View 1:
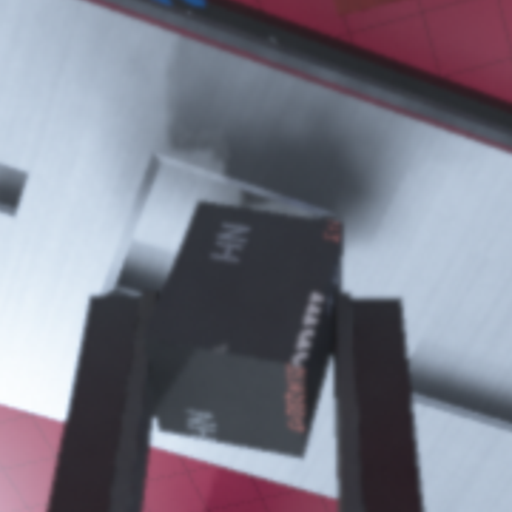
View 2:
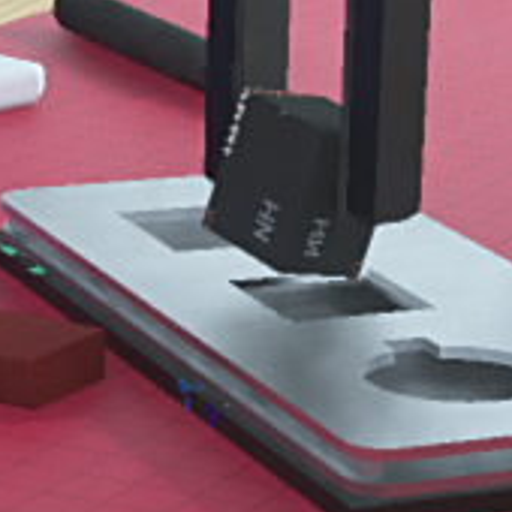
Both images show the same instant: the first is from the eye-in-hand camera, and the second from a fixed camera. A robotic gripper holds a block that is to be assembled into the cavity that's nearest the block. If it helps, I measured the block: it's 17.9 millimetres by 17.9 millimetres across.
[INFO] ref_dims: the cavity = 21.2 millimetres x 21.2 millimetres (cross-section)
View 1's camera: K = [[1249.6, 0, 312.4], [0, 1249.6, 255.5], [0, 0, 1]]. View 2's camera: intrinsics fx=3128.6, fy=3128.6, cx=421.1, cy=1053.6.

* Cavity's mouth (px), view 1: (214, 257)
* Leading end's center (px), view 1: (272, 261)
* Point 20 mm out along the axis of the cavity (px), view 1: (202, 357)
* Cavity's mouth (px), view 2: (331, 294)
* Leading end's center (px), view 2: (280, 252)
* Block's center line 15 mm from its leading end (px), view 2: (310, 157)
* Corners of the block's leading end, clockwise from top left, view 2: (200, 225), (281, 231), (358, 278), (278, 273)
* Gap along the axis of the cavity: 5 mm
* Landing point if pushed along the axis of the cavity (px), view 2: (279, 287)
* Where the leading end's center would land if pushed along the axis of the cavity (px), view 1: (274, 236)
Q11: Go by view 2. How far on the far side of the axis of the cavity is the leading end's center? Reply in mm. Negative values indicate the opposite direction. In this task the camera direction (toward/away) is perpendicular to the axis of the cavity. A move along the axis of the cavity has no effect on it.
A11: 3
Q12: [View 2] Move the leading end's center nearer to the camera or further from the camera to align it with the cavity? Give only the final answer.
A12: Nearer
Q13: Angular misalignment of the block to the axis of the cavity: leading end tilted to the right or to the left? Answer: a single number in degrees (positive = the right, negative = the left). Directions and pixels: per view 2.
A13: -17
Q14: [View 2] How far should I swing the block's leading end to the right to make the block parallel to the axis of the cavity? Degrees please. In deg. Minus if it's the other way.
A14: 17
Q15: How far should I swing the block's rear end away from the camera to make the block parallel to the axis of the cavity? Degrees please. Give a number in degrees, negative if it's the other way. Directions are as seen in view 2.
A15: 0
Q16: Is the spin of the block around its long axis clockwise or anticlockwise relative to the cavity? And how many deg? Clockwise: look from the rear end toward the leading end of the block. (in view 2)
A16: Anticlockwise, 21°
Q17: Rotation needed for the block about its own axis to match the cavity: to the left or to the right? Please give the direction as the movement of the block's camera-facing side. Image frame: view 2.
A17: Left
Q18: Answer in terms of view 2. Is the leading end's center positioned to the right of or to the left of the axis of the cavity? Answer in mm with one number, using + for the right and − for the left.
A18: -8
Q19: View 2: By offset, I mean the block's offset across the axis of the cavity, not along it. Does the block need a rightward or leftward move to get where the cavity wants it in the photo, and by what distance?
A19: Rightward, 8 mm
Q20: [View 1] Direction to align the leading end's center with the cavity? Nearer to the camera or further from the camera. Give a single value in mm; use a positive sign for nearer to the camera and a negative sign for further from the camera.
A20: -4
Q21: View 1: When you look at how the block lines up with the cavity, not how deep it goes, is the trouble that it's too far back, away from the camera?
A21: No
